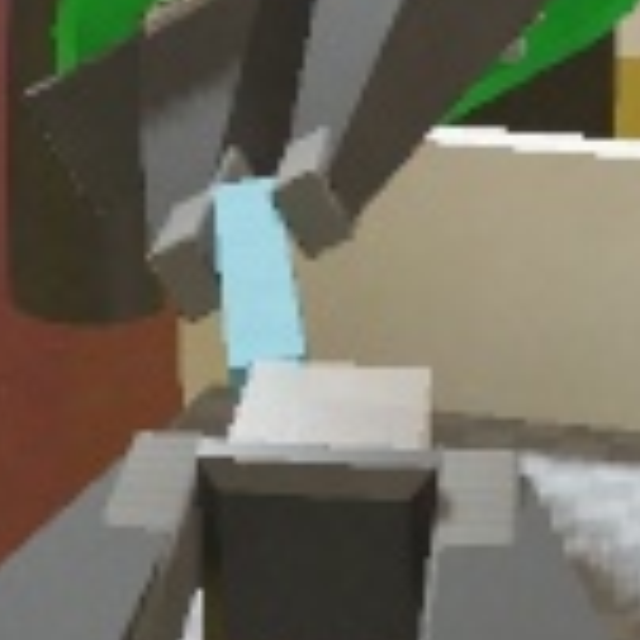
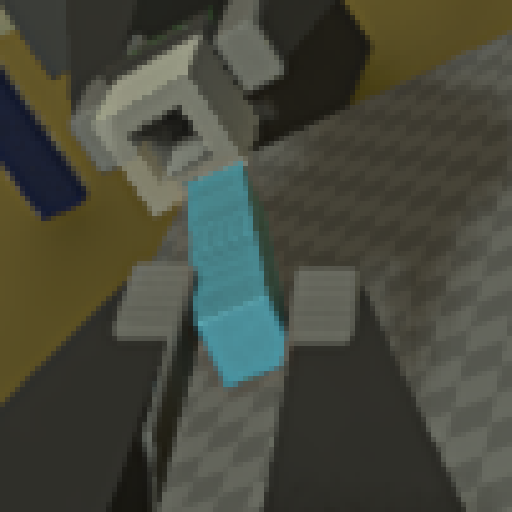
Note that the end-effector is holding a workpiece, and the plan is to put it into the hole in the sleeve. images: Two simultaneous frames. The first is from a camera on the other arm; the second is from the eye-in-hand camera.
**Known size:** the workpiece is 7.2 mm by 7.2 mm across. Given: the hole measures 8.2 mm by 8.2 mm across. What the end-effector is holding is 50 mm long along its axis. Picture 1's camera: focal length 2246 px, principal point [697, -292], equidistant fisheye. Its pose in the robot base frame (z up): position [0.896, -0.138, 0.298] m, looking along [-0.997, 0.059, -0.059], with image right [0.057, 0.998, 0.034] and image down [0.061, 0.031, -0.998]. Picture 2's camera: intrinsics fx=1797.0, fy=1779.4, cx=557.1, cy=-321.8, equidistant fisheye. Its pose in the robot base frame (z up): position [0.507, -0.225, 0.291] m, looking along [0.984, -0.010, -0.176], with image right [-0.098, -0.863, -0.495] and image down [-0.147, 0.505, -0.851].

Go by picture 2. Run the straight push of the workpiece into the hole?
Not yet. Tilt the workpiece's tail end 6° left and 9° away from the camera, pivoting on its tip. Twist it 10° counterclockwise, as seen from its tail end. Move the workpiece 0.8 cm left and 0.3 cm away from the camera. Then slide it straight in.

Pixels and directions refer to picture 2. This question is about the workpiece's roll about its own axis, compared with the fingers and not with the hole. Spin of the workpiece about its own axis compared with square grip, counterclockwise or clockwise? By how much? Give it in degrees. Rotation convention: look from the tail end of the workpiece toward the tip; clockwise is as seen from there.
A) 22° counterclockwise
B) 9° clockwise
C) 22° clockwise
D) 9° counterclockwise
A
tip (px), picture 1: [275, 397]
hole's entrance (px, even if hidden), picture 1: [343, 444]
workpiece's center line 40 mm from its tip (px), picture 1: [254, 240]
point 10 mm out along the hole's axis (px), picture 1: [354, 397]
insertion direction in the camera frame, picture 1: [0.06, 0.11, -0.99]
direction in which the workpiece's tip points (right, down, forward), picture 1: [0.23, 0.14, -0.96]
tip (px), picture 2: [225, 197]
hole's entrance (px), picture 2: [169, 145]
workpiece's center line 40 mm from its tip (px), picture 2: [241, 309]
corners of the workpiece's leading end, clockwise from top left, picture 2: [186, 182], [242, 160], [265, 213], [209, 234]
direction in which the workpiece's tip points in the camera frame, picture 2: [-0.21, 0.01, 0.98]
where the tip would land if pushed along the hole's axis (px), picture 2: [240, 142]
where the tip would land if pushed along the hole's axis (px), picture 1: [248, 483]

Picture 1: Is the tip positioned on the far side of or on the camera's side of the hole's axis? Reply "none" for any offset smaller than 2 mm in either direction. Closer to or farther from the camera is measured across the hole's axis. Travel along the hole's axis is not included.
far side

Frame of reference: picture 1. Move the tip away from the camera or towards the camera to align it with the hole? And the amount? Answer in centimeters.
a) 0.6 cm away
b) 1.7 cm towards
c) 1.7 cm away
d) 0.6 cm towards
d

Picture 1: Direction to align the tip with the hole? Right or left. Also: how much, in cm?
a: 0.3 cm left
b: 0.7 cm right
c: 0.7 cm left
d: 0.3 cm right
b

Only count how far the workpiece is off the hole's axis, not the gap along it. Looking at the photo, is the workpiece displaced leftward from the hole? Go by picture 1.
Yes
